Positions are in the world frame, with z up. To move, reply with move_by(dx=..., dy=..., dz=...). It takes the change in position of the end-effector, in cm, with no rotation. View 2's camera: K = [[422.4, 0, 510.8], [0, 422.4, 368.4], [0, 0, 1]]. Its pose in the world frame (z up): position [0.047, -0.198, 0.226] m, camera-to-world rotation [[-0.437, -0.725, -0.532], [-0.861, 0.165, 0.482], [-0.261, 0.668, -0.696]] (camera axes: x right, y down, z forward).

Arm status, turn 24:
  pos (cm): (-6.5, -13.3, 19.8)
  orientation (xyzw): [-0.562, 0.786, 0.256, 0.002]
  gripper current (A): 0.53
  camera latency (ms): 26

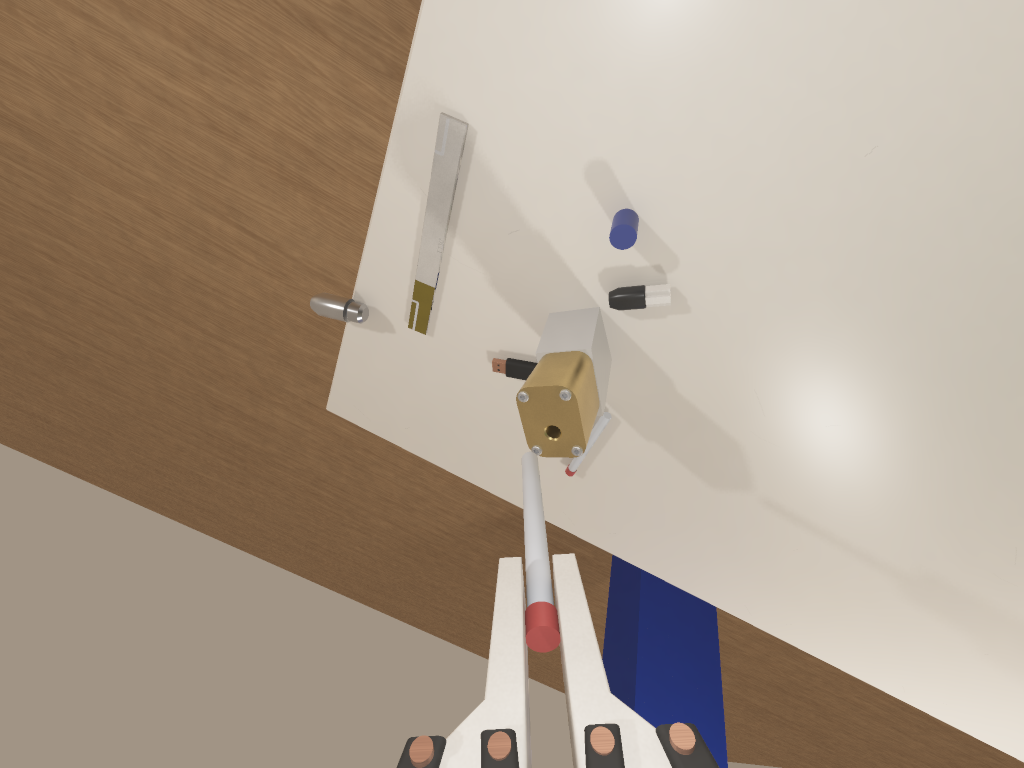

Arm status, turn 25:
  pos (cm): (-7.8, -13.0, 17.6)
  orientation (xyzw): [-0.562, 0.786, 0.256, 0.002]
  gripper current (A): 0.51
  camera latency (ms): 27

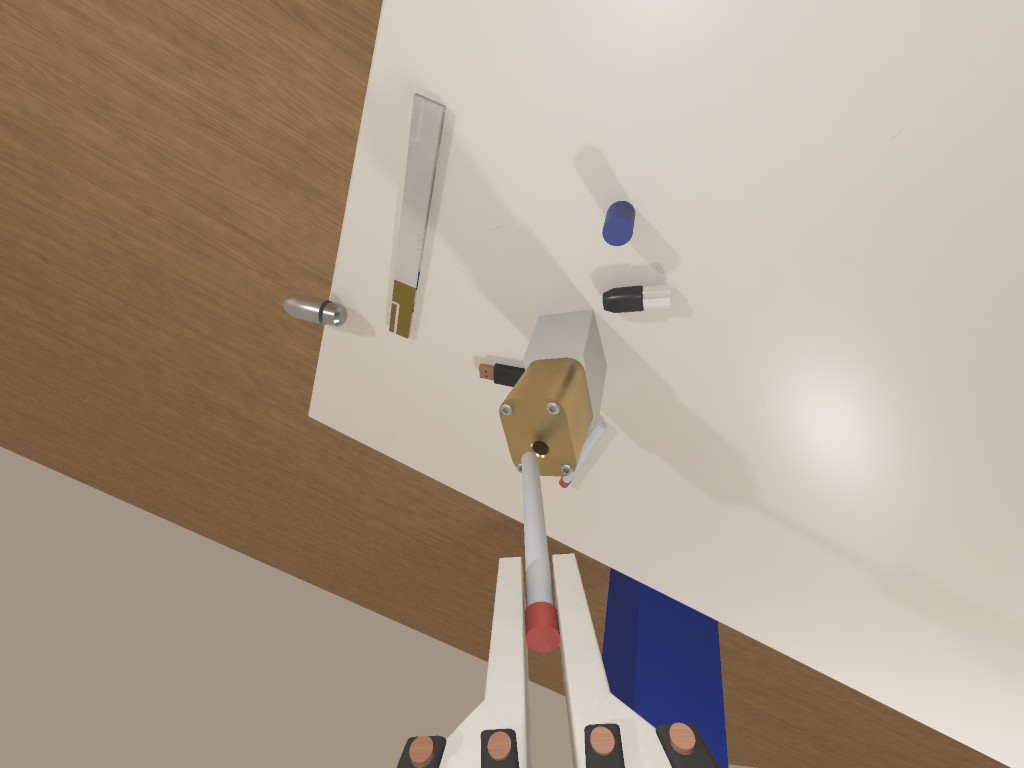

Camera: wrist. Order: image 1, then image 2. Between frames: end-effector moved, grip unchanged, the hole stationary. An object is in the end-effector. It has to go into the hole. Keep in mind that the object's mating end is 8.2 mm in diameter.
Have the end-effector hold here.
move_by(dx=0.0, dy=0.0, dz=0.0)
